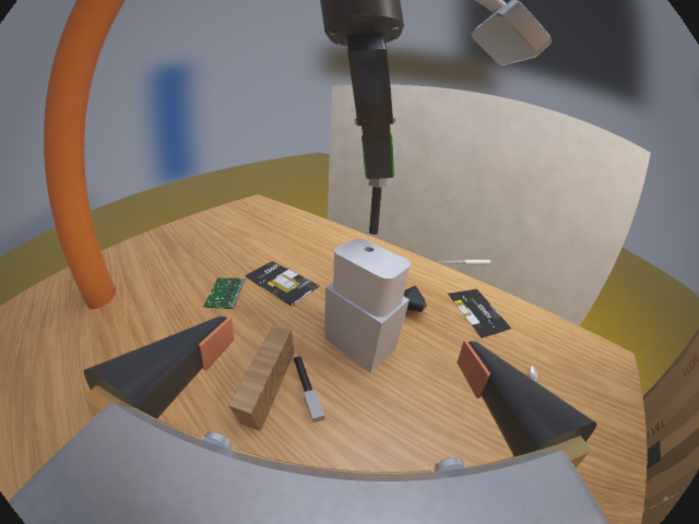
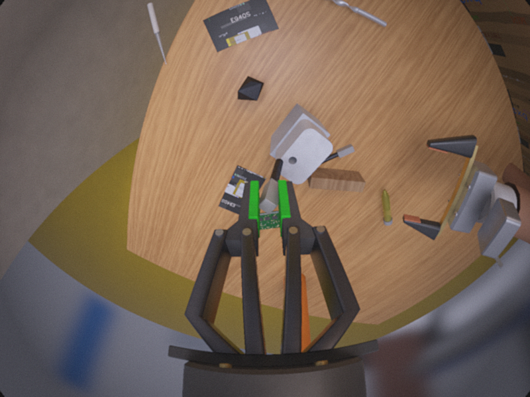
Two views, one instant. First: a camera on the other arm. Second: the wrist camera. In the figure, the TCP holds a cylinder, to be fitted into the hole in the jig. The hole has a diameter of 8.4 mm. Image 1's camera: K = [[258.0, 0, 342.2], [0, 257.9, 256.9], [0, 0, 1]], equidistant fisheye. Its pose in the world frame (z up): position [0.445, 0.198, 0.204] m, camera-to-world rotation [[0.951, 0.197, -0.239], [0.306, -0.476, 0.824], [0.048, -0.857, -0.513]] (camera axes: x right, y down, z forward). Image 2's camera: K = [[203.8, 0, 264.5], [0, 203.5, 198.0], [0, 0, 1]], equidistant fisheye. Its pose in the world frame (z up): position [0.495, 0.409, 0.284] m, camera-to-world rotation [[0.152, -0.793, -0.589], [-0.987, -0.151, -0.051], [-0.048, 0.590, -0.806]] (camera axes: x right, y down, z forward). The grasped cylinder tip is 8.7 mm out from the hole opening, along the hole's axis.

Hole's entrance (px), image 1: (368,249)
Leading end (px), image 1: (373,233)
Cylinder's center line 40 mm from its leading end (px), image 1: (377,185)
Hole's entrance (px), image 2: (292,160)
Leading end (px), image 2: (279,162)
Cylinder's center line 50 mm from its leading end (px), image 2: (270,193)
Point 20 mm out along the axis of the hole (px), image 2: (294,170)
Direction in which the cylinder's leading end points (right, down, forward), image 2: [0.18, -0.60, 0.78]
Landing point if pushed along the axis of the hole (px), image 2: (279,158)
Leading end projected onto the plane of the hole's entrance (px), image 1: (372,242)
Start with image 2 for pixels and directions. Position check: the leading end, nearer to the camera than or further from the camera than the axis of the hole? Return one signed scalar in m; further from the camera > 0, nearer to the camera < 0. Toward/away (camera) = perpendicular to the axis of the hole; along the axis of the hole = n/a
-0.0039
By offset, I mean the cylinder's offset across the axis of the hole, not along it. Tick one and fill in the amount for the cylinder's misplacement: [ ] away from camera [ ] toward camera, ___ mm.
Toward camera, 3.9 mm
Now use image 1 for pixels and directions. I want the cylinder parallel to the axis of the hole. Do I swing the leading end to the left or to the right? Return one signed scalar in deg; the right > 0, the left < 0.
-1.3
